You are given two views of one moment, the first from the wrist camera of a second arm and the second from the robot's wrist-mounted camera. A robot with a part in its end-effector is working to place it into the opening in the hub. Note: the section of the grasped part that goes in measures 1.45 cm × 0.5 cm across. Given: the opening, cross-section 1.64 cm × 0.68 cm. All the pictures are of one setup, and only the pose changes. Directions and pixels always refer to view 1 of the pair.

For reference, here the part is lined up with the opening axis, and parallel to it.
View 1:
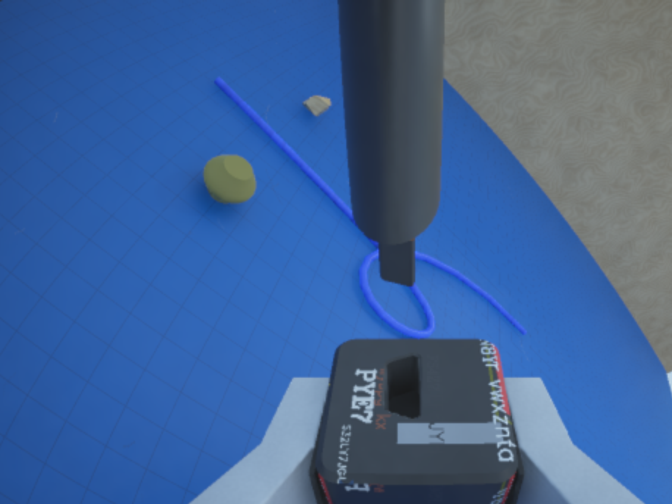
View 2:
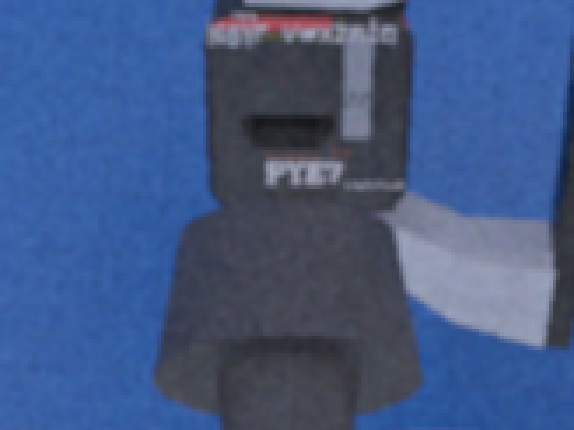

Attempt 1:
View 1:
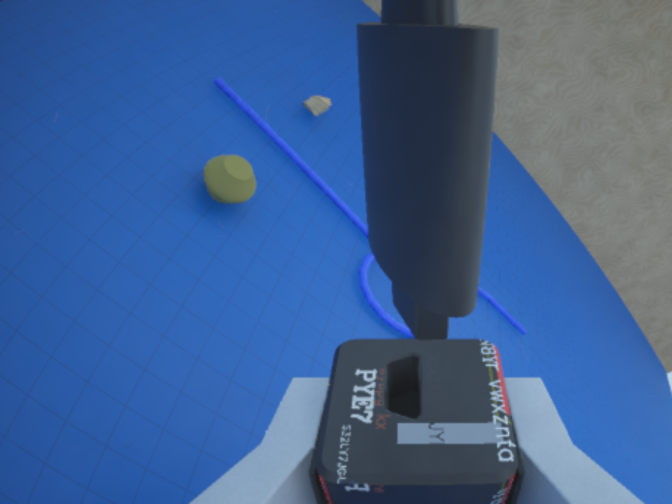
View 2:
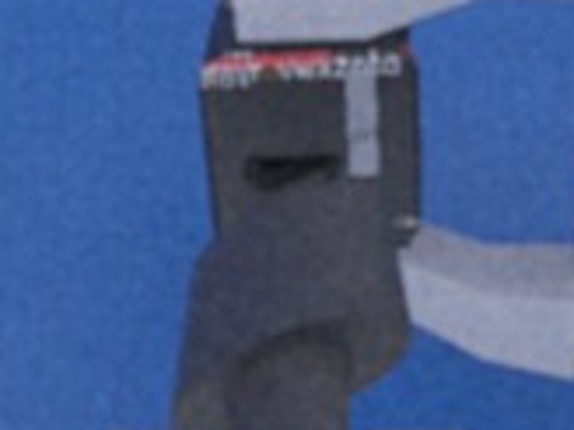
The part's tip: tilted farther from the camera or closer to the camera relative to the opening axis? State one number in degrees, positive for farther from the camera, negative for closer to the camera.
0
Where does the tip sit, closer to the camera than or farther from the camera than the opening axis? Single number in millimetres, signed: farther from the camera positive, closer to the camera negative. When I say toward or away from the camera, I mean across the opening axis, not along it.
0.5
